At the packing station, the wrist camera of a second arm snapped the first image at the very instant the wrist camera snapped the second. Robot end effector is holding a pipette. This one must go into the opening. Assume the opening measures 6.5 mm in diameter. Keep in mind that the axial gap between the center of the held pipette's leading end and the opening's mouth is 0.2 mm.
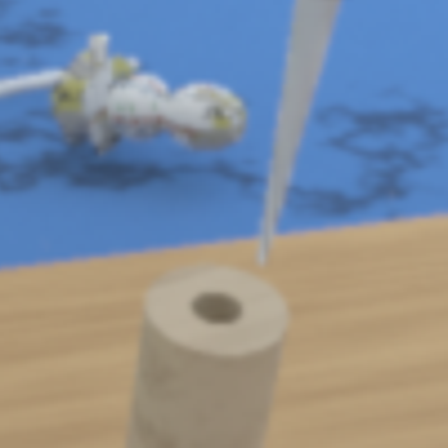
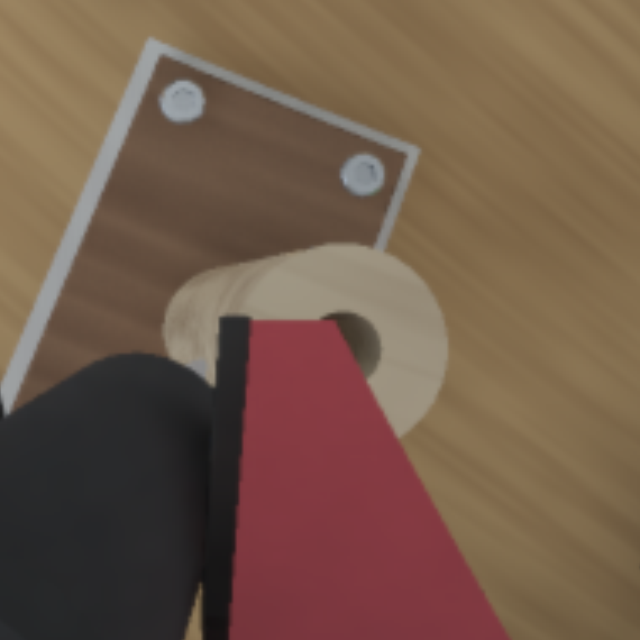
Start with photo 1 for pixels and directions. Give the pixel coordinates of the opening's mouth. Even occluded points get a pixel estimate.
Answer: (217,308)
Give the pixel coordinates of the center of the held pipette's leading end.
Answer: (261,262)
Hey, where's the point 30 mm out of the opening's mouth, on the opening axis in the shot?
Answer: (251,102)
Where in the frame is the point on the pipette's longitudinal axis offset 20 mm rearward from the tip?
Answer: (291,121)
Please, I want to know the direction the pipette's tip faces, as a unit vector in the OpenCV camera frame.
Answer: [-0.18, 0.93, 0.33]
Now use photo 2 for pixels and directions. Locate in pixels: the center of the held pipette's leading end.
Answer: (200,365)
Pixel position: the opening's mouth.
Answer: (343,349)
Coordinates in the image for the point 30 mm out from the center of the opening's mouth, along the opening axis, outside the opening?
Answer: (450,365)
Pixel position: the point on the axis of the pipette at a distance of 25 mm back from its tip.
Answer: (167,408)
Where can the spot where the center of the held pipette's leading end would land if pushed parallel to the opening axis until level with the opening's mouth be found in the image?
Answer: (199,365)
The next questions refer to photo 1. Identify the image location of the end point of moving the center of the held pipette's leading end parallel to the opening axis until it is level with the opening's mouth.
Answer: (261,263)
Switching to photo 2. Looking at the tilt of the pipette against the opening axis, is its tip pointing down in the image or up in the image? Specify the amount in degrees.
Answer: 4° up
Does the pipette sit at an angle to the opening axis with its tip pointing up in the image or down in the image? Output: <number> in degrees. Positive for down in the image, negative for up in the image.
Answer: -4
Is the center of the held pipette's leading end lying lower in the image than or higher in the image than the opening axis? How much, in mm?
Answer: 1 mm lower
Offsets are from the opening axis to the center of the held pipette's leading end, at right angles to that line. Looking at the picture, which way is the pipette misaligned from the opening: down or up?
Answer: Down
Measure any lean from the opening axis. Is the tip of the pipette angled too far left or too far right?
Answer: Too far right
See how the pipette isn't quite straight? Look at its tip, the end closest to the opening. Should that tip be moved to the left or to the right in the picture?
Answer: Left
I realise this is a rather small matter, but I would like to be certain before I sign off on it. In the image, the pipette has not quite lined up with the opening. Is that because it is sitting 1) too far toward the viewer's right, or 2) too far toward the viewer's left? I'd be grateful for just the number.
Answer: 2
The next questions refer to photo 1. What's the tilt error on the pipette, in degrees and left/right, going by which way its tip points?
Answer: 2° left
